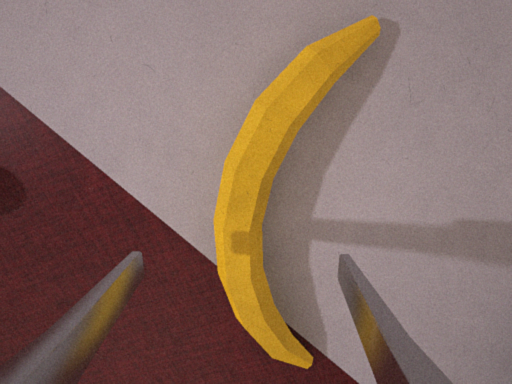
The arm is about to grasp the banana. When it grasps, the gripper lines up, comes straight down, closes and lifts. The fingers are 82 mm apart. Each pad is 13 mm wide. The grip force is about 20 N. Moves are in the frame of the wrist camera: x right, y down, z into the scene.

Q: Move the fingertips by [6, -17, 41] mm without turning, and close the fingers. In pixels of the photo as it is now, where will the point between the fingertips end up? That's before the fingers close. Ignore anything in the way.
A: [253, 215]

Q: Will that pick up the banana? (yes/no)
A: yes
